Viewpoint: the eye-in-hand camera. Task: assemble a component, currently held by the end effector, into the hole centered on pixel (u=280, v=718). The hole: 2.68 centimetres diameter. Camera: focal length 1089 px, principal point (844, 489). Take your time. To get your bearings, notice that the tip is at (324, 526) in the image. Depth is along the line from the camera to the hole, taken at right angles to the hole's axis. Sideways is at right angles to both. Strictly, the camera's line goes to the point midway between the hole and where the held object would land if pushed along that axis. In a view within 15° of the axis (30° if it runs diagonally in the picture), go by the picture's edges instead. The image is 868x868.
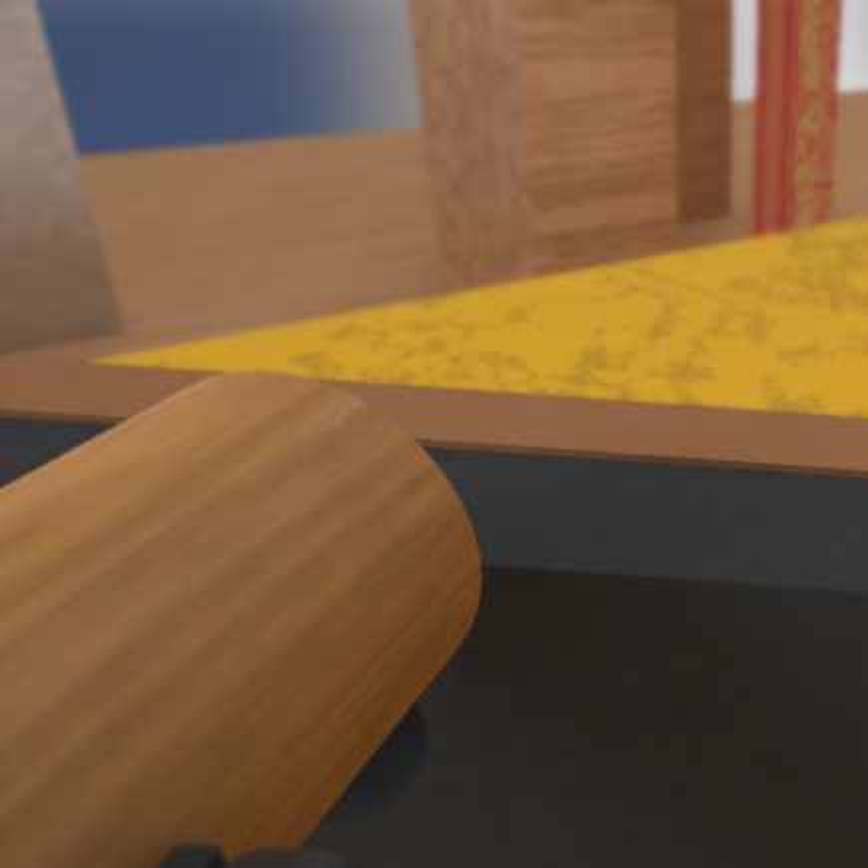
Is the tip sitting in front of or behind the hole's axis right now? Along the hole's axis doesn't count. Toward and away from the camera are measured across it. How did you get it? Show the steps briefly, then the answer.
Tip at (324, 526), hole at (280, 718)
Gap along the axis ≈ 7.4 mm
Pushed straight in, it lands at (366, 479)
Its miss has a component of 248.2 px toward the viewer
Scale that way ≈ 8.94 px/mm
Offset = 248.2 / 8.94 = 27.8 mm
Answer: In front
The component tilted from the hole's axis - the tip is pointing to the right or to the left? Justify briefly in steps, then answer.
Tip at (324, 526)
20 mm back along its center line: (130, 691)
If it were straight, that would be at (169, 700)
The difference has a component of 37.3 px to the left
At about 18.47 px/mm, that's 37.3 / 18.47 = 2.0 mm
Its back end leans asin(2.0 / 20) = 6° that way, so its tip points to the right
Answer: Right
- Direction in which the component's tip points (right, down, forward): [0.15, -0.45, 0.88]
